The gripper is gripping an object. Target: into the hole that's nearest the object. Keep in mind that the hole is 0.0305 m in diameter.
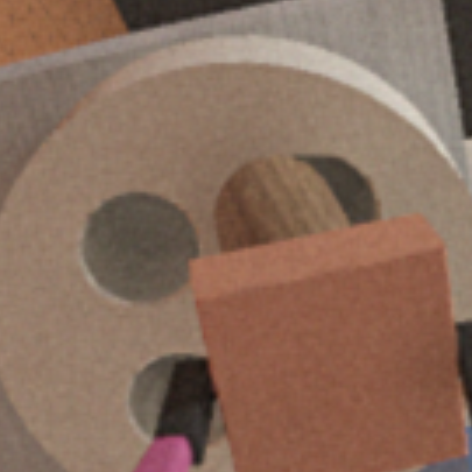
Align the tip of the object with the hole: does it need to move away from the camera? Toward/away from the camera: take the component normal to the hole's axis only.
yes

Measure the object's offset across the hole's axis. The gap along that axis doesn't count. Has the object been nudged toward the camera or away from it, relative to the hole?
Toward it

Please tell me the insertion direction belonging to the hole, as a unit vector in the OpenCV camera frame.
[-0.04, -0.43, 0.90]

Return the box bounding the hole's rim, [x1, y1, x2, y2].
[256, 156, 377, 269]

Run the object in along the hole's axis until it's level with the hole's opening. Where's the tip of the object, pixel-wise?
(273, 211)

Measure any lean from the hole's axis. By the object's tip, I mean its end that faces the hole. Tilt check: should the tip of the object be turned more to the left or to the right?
right

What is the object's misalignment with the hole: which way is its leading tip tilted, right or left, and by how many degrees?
Left, 7 degrees

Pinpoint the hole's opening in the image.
(316, 214)

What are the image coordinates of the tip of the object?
(273, 213)

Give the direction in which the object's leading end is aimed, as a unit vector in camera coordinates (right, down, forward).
[-0.16, -0.43, 0.89]

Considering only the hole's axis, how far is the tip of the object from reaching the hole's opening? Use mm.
Hard to tell from this far: probably 0 to 15 mm. A closer look would settle it.
